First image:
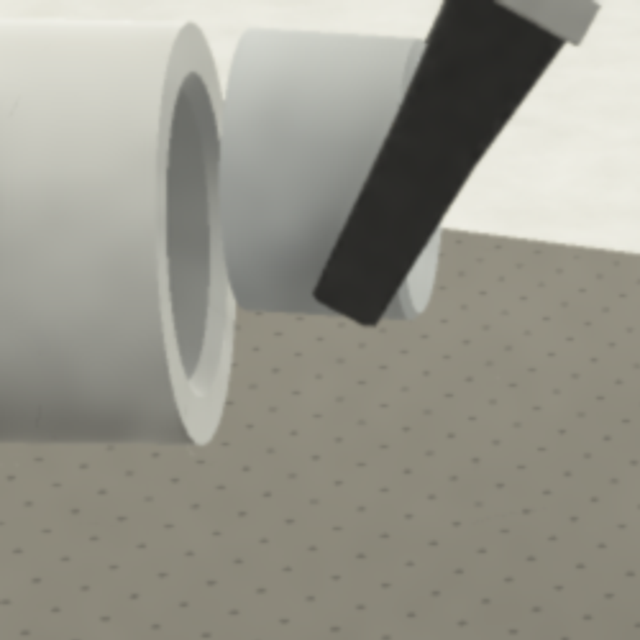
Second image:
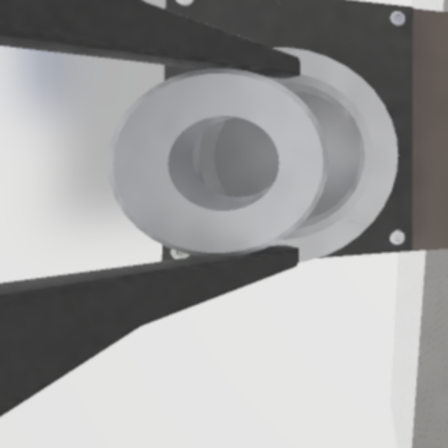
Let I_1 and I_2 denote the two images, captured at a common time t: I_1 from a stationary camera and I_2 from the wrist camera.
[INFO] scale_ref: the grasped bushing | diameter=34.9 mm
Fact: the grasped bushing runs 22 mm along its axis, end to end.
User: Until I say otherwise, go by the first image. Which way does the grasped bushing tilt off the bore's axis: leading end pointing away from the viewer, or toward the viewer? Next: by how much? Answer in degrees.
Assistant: Away, 2 degrees
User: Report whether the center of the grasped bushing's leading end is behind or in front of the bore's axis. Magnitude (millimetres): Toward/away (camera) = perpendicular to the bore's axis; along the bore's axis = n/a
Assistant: In front, 3 mm
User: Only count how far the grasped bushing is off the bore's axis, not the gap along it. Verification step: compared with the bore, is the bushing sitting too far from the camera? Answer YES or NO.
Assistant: NO
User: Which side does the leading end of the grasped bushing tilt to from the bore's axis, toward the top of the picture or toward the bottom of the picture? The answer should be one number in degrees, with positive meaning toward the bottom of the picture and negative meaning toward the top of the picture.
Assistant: -3
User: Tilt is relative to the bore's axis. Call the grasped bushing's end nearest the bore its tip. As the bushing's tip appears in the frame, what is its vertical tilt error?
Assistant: Tip tilted up
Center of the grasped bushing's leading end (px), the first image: [249, 169]
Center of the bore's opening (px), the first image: [198, 235]
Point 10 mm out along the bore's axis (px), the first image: [279, 236]
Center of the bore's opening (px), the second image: [286, 155]
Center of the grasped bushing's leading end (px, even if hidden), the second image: [239, 157]
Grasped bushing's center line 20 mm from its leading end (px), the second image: [227, 162]
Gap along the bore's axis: 7 mm
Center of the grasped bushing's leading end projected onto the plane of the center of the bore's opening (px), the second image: [244, 157]
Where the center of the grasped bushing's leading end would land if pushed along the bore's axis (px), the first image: [191, 168]
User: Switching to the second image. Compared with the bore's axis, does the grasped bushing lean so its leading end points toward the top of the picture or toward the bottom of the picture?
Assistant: Up
